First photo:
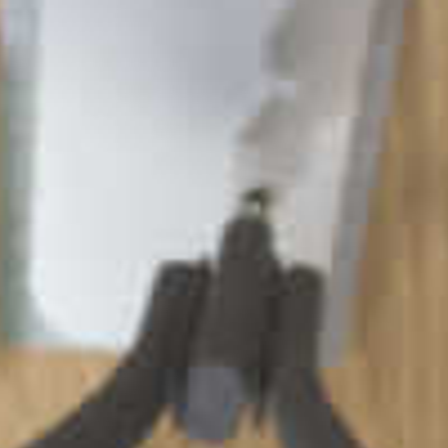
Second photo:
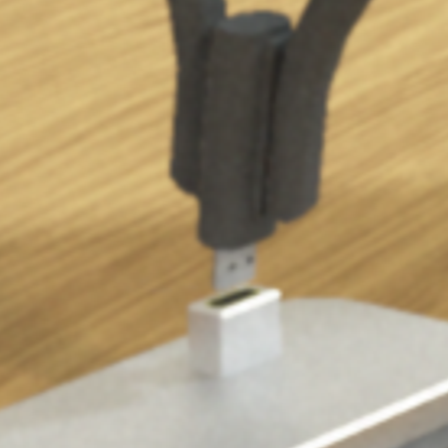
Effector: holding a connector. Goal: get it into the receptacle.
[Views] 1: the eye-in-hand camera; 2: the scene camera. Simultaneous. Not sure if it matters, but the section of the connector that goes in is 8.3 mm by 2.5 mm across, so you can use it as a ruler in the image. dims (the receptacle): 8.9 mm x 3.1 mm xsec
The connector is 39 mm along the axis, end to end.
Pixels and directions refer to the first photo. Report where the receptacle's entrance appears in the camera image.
(252, 218)
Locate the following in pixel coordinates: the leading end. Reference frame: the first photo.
(253, 226)
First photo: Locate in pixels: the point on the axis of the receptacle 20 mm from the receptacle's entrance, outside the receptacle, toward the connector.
(256, 302)
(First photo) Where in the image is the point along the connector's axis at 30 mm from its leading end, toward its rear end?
(223, 359)
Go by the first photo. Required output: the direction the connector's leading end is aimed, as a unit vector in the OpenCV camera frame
[0.03, -0.52, 0.85]
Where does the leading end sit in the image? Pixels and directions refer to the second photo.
(232, 282)
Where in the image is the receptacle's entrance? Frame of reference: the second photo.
(233, 298)
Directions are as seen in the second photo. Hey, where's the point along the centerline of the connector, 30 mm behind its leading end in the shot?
(249, 81)
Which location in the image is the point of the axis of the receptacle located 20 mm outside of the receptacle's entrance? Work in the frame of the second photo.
(228, 161)
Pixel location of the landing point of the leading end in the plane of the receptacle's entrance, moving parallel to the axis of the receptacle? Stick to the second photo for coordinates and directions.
(232, 298)
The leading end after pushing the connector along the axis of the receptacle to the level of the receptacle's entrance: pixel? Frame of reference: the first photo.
(252, 217)
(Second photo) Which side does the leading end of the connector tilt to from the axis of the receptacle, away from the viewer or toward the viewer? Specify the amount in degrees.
Away, 5°
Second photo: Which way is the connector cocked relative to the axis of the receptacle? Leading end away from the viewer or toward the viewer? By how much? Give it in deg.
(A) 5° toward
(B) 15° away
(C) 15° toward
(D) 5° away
D
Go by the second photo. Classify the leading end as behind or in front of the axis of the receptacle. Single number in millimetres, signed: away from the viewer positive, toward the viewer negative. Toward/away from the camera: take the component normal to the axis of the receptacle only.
0
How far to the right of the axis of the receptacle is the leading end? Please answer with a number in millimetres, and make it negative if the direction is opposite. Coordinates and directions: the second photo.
0
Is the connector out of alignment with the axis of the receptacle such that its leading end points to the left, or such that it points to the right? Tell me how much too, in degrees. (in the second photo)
Left, 6°
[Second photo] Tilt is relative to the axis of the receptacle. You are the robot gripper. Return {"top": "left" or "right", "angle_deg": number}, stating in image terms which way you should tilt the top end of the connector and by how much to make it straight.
{"top": "left", "angle_deg": 6}
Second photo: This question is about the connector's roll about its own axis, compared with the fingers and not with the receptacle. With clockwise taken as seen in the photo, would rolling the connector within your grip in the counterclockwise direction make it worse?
No
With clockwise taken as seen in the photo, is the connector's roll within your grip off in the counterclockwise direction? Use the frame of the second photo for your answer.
No
